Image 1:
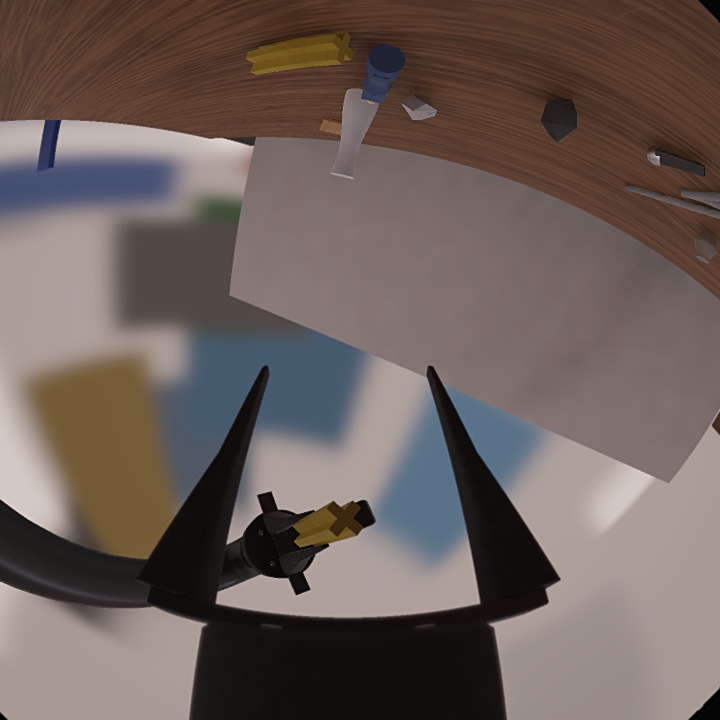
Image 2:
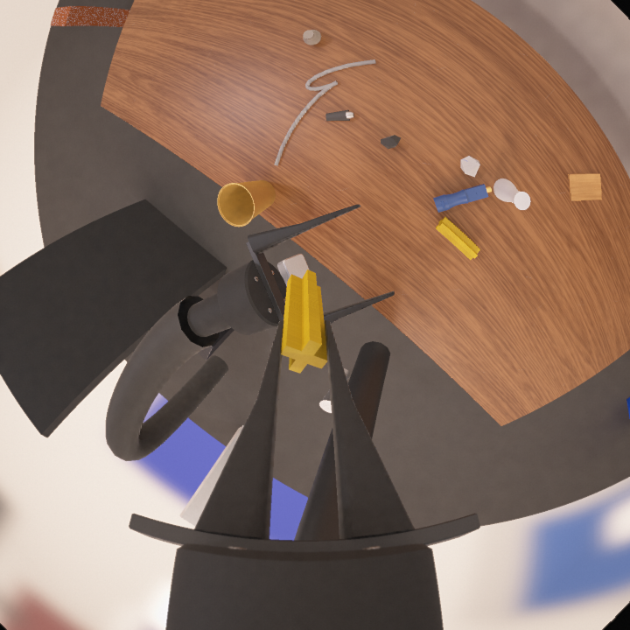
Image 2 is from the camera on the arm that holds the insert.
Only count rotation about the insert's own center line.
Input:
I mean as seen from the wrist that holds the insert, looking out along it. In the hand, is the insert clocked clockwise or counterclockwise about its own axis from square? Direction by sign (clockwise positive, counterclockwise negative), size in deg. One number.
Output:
+27.2
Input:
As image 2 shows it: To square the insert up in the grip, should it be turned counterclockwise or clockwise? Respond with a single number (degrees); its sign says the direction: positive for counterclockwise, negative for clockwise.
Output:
+27.2
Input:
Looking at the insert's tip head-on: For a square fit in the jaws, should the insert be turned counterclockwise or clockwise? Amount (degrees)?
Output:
clockwise, 27.2°
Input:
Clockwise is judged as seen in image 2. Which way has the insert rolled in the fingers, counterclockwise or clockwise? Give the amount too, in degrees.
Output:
clockwise, 27.2°
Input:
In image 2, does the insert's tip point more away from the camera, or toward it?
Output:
away
